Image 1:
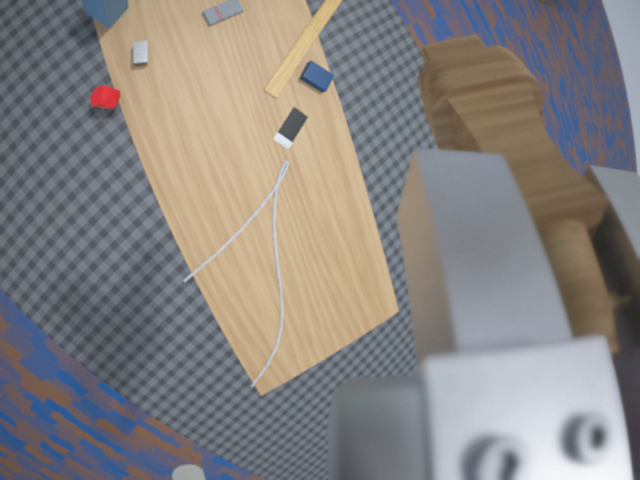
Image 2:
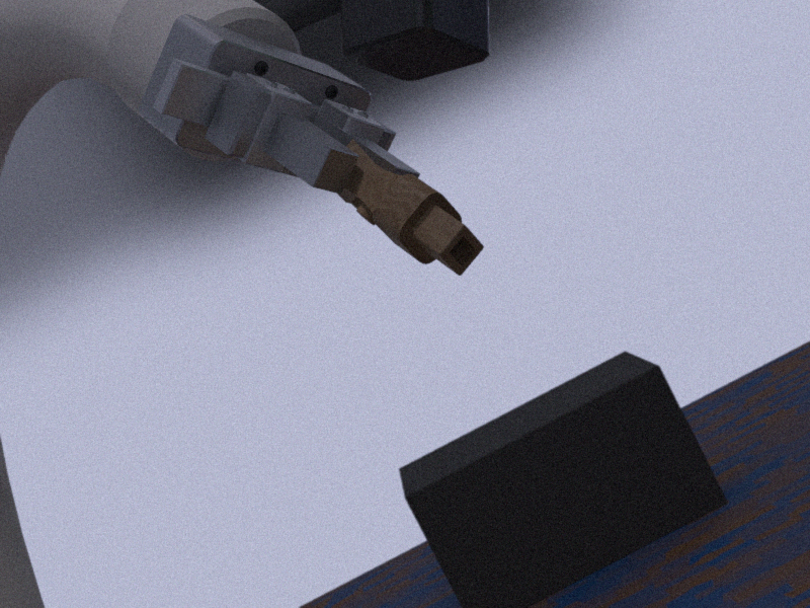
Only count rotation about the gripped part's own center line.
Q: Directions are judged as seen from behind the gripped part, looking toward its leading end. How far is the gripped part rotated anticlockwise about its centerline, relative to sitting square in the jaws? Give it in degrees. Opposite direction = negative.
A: 21
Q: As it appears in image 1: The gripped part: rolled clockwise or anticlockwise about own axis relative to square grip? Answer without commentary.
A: anticlockwise
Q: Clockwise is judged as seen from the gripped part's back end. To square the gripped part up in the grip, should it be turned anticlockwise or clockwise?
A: clockwise
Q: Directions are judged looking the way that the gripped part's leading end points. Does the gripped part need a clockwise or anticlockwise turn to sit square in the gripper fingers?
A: clockwise
